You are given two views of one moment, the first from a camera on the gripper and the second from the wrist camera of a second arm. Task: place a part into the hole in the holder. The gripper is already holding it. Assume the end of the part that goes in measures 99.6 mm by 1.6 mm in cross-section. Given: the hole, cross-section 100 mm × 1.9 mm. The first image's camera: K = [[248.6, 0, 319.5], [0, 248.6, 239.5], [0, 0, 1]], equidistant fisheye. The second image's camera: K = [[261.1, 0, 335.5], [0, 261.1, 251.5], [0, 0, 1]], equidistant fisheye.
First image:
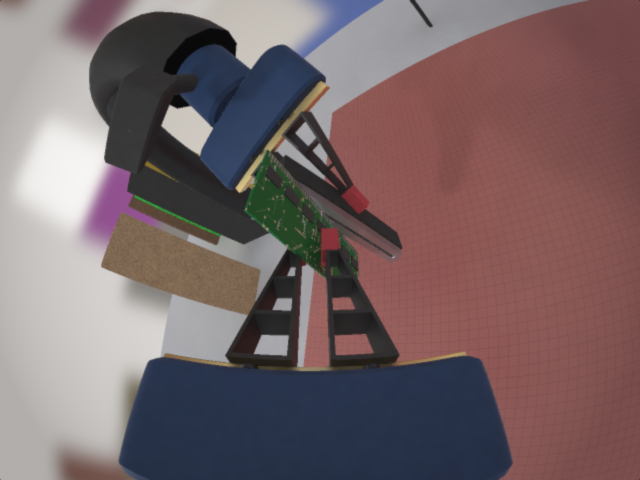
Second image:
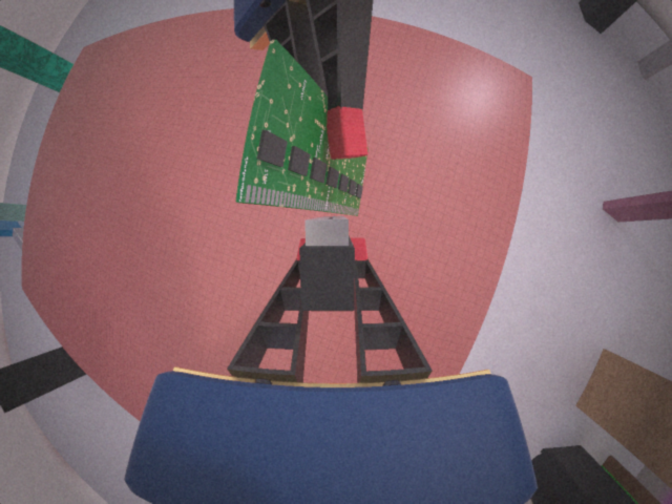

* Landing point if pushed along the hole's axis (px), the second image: [324, 218]
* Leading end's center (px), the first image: [321, 211]
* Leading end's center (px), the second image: [324, 211]
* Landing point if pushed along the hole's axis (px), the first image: [321, 208]
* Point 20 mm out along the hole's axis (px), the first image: [352, 253]
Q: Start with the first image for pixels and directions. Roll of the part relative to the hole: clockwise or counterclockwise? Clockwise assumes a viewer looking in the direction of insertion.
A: Clockwise
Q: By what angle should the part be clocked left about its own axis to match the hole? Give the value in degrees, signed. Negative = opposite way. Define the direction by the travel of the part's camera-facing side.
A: 18
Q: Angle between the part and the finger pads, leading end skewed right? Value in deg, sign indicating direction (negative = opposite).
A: 4
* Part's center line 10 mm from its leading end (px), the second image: [328, 186]
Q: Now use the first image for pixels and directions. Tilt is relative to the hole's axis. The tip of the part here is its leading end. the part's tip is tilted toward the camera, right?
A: yes
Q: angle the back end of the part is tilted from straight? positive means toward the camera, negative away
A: -6°
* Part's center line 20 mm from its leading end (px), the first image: [319, 238]
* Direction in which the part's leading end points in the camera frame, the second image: [-0.15, 0.98, 0.15]
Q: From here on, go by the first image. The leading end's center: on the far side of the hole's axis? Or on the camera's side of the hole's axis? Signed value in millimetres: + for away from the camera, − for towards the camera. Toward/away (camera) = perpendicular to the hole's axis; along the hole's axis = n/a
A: -20.7
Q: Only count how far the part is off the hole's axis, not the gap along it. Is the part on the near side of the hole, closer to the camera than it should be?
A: Yes
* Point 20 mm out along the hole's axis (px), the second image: [331, 175]
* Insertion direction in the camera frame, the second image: [0.01, 0.99, 0.15]
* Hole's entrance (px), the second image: [332, 217]
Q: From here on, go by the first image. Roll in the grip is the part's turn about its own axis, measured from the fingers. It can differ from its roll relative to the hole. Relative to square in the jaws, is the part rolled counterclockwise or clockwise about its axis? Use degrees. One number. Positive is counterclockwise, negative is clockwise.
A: 31
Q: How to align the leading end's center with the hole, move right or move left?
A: Right
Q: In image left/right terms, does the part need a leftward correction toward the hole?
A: No
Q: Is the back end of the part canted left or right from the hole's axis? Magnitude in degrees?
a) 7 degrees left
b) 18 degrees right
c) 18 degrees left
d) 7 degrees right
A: a
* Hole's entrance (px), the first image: [348, 229]
